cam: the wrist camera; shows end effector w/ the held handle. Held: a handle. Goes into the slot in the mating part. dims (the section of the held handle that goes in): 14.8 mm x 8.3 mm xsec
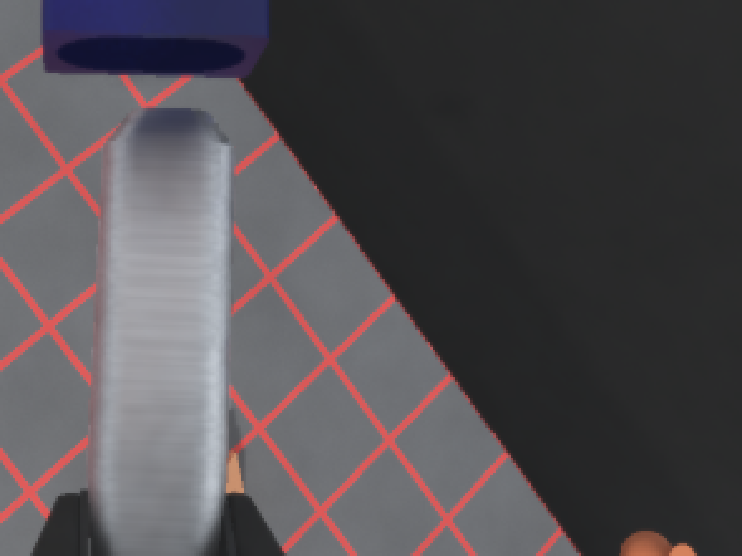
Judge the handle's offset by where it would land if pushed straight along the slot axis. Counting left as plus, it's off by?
-2.0 mm
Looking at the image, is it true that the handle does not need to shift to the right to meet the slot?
Yes
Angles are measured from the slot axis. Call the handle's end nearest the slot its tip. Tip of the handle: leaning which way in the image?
Right
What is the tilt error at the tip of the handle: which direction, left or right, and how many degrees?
Right, 2°
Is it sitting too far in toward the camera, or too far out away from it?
Too far out away from it
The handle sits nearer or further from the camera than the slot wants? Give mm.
Further, 14.8 mm.
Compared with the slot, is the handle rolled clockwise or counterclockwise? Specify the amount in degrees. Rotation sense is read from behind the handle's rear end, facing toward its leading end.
6 degrees counterclockwise
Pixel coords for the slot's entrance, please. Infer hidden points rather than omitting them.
[151, 55]
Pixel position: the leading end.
[170, 113]
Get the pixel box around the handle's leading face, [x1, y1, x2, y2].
[131, 107, 210, 119]
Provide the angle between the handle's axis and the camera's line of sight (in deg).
76
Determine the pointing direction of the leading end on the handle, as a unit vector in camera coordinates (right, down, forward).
[0.04, -0.98, 0.19]
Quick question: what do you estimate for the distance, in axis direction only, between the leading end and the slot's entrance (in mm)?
2.3
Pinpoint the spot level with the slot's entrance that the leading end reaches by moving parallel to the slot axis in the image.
[170, 93]
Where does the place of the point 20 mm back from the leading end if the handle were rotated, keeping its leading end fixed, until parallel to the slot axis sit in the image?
[169, 293]
